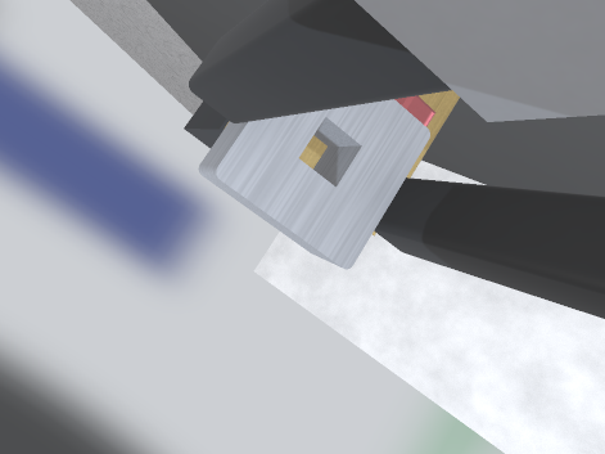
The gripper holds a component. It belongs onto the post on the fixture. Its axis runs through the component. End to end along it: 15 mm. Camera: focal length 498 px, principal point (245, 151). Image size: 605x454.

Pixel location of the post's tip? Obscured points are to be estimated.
(417, 116)

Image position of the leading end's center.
(300, 151)

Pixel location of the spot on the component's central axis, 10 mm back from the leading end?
(320, 151)

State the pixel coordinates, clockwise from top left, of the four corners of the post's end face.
(415, 95), (434, 113), (419, 136), (400, 119)

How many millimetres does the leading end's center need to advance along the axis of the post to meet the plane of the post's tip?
2 mm

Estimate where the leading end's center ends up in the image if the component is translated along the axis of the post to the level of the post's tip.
(295, 150)

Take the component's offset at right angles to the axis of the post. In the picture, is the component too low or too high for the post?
It's too low in the picture.

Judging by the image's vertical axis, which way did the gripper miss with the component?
Down

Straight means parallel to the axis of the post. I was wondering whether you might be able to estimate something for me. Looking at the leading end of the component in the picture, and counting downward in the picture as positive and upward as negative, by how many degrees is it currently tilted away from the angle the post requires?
+2°

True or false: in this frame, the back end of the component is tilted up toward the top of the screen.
True

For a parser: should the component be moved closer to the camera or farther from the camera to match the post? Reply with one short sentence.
It should be moved farther from the camera.

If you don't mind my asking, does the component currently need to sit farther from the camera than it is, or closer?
farther
